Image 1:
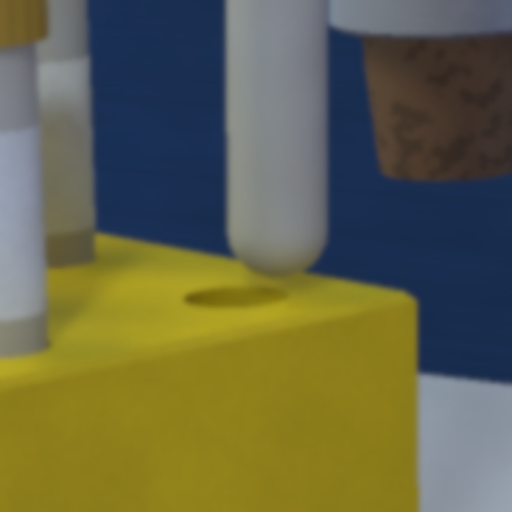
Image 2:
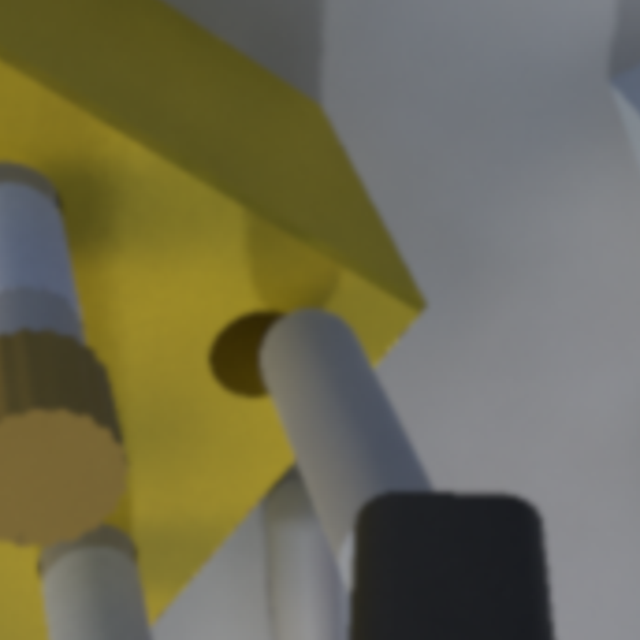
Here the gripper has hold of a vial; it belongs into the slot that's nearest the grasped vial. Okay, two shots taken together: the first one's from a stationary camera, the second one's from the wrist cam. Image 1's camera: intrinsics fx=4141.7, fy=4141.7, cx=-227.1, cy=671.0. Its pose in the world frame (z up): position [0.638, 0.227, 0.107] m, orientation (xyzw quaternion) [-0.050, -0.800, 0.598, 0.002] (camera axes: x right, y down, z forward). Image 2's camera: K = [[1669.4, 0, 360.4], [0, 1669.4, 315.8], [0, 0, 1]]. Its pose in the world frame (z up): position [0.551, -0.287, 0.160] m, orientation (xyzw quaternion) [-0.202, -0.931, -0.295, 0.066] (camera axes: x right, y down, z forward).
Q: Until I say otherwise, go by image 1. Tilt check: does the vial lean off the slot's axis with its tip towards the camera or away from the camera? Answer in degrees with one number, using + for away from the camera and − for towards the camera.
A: -2
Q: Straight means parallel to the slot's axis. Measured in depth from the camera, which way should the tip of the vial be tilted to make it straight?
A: Away from the camera
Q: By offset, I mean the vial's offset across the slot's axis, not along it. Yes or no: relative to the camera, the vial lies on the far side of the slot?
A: Yes
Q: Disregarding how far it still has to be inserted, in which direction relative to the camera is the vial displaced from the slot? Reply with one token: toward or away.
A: away
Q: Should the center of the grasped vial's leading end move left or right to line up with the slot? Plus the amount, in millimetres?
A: left, 4.3 mm
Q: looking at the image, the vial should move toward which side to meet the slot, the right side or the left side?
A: the left side
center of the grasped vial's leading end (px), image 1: x=277, y=277
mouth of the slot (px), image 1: x=235, y=297
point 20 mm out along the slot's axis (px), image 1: x=230, y=103
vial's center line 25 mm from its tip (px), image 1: x=276, y=33
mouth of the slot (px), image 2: x=260, y=354
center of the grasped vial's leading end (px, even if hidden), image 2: x=300, y=334
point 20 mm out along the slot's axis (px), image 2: x=302, y=470
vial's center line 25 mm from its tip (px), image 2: x=363, y=473
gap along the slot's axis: 1.5 mm
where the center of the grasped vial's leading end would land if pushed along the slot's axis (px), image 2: x=297, y=326
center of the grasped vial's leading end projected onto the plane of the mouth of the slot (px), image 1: x=278, y=291
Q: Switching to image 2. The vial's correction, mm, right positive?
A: -4.5 mm
